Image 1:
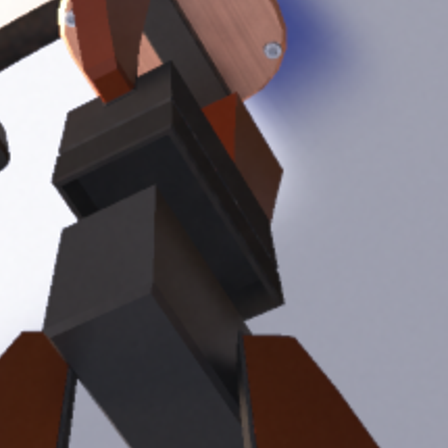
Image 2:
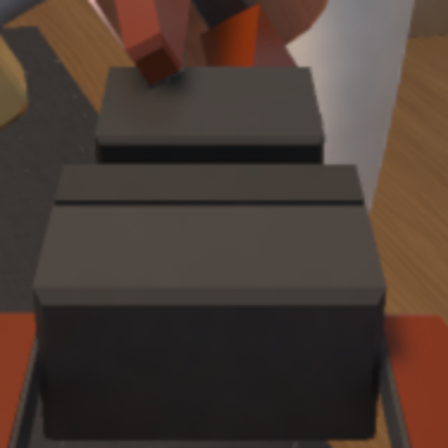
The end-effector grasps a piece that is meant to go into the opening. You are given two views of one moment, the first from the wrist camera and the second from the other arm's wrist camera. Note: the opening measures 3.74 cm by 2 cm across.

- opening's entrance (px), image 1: (170, 246)
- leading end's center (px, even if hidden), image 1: (162, 283)
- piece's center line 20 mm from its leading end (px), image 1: (161, 392)
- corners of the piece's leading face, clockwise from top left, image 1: (69, 227), (153, 187), (251, 338), (171, 372)
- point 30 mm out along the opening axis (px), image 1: (170, 402)
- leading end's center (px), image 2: (209, 186)
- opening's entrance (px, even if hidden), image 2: (209, 231)
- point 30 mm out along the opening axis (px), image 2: (209, 111)
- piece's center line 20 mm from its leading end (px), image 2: (209, 111)
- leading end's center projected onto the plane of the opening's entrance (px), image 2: (209, 222)
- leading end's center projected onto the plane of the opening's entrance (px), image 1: (163, 249)

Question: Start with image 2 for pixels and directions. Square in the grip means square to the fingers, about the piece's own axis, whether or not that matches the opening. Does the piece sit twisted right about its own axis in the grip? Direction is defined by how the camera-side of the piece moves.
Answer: yes

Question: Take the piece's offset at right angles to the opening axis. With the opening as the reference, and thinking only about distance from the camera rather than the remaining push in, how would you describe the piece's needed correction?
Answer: Further from the camera

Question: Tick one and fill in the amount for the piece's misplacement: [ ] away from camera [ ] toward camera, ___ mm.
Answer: Toward camera, 1.4 mm

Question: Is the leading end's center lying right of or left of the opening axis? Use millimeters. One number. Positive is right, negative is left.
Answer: 0.0

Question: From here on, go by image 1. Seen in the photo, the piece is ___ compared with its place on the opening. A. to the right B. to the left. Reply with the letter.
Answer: B
